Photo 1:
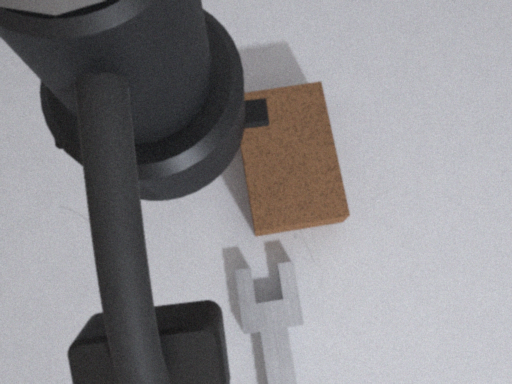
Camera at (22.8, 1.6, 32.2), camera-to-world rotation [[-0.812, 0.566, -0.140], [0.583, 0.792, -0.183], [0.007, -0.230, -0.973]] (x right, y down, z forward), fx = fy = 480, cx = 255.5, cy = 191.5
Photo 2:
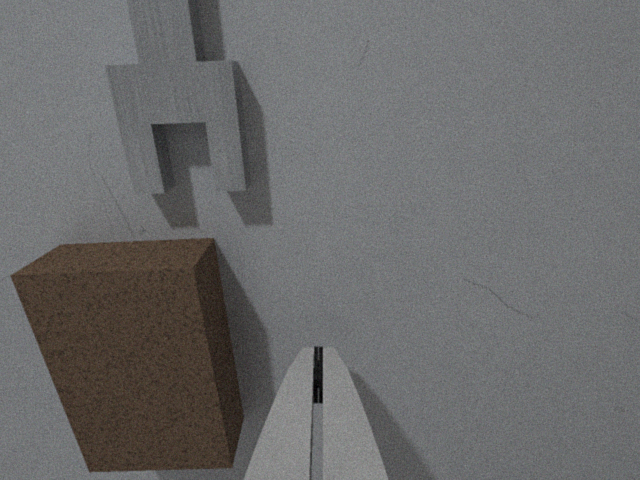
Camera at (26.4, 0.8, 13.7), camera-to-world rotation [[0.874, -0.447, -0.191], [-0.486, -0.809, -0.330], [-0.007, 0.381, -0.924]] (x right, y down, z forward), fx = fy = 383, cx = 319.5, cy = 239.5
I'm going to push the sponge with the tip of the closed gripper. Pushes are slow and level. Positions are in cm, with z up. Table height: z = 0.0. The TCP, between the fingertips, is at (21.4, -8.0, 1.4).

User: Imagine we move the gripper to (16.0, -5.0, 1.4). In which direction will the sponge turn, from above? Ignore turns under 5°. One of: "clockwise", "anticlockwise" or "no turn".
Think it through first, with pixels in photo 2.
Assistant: The push goes from (318, 357) to (165, 358).
In photo 2, it goes mostly left.
The center of mass is at (149, 359).
The push's line passes through the center of mass.
Pushing left, through the center of mass, slides it with almost no turn.
Answer: no turn
